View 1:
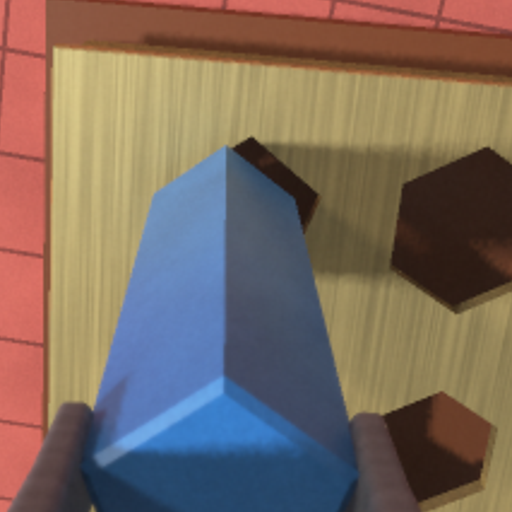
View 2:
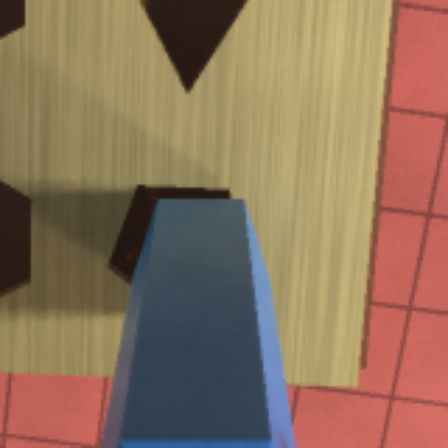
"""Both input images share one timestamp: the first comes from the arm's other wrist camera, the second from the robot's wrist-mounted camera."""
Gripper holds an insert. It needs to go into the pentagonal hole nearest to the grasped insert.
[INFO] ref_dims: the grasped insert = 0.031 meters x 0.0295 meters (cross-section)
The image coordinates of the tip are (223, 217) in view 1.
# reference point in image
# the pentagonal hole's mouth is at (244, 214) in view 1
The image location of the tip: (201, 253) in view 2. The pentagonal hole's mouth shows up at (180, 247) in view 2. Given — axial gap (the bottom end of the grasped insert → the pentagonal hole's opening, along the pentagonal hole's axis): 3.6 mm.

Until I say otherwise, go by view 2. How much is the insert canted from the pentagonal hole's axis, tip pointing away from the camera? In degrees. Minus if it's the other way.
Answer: -1
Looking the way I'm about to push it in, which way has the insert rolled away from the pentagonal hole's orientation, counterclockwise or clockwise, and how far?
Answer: Counterclockwise, 3°.
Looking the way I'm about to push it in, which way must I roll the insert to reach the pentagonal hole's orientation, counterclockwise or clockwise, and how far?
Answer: Clockwise, 3°.
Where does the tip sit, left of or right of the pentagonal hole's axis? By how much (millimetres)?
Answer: 5 mm right
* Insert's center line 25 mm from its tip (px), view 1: (223, 250)
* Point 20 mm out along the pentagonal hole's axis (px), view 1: (245, 242)
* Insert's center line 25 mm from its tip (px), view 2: (200, 288)
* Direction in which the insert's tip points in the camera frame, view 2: [0.01, -0.30, 0.96]
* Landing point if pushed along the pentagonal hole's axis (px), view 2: (201, 248)
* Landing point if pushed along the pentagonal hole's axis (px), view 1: (223, 212)
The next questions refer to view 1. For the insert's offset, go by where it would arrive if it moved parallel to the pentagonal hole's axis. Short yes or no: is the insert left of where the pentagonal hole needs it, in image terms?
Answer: Yes
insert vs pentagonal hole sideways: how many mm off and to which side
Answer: 5 mm, left
